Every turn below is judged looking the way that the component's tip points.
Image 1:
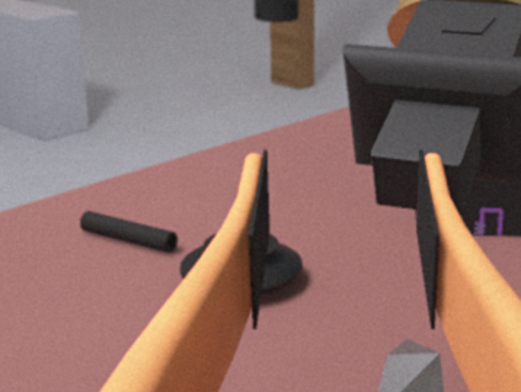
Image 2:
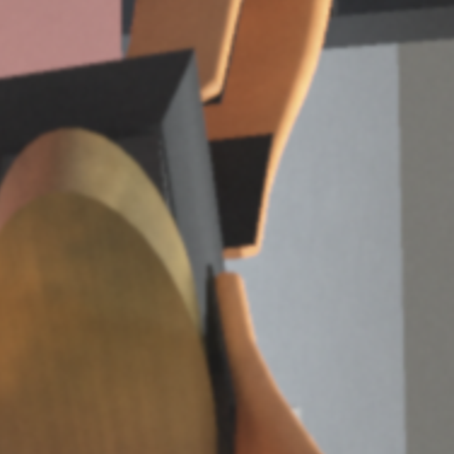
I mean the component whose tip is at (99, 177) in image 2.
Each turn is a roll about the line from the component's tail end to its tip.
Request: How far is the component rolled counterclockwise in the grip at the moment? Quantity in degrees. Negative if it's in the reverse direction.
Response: 9
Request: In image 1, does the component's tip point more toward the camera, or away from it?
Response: toward
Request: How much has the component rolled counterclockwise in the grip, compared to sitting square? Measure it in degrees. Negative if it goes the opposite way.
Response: 9
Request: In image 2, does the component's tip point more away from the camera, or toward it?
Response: away
